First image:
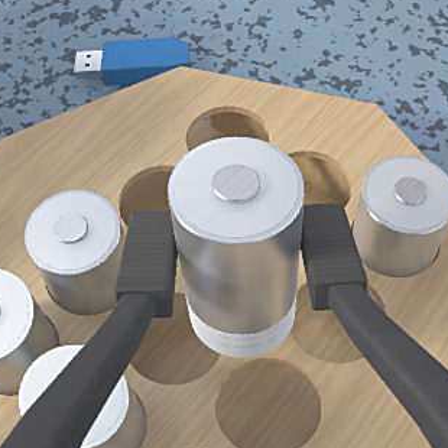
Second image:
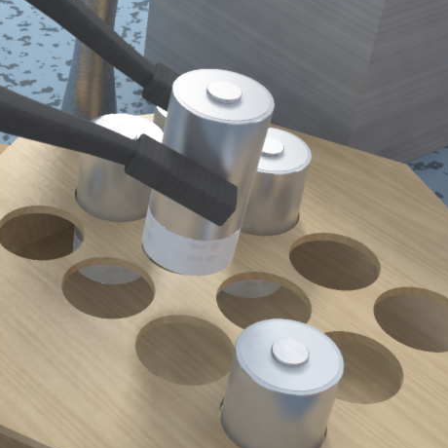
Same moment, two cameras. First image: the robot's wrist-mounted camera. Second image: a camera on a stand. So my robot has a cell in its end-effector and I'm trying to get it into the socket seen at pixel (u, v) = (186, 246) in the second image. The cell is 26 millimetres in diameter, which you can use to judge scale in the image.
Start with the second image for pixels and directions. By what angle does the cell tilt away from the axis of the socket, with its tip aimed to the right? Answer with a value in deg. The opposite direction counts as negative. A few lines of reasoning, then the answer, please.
Tip at (187,246)
50 mm back along its center line: (223,94)
If it were straight, that would be at (211,92)
The difference has a component of 11.9 px to the right
At about 4.01 px/mm, that's 11.9 / 4.01 = 3.0 mm
Its top leans asin(3.0 / 50) = 3° that way, so its tip points to the left
Answer: -3

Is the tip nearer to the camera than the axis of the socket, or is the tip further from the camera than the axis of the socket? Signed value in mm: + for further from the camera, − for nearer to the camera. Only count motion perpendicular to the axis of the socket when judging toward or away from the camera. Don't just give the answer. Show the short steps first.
The second image: tip at (187,246), socket at (186,246)
The first image: tip at (242,311), socket at (173,337)
Let g be the gap along the axis, d the offset away from the second image's camera, and s the offset to the right in the second image
s ≈ 0.5 mm
In the second image it looks 0.1 mm out along the axis: 0.78 g + 0.62 d = 0.1
In the first image it looks 18.3 mm across the axis (right is positive): -0.96 d + 0.27 s = 18.3
Solving: g = 15.2 mm, d = -18.9 mm
Answer: -18.9
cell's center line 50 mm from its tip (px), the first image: (236,185)
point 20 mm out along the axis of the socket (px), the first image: (163,306)
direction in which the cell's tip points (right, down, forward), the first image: [-0.05, 0.72, 0.69]
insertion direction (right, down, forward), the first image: [-0.05, 0.68, 0.73]
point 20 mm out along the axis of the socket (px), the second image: (194,193)
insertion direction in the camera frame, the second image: [-0.03, 0.78, 0.63]
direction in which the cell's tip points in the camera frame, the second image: [-0.09, 0.77, 0.63]
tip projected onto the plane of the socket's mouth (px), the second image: (181,286)
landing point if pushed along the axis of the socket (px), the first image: (243,334)

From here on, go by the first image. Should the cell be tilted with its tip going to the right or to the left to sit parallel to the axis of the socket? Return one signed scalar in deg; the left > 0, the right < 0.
0

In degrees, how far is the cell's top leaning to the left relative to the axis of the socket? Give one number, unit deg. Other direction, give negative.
0
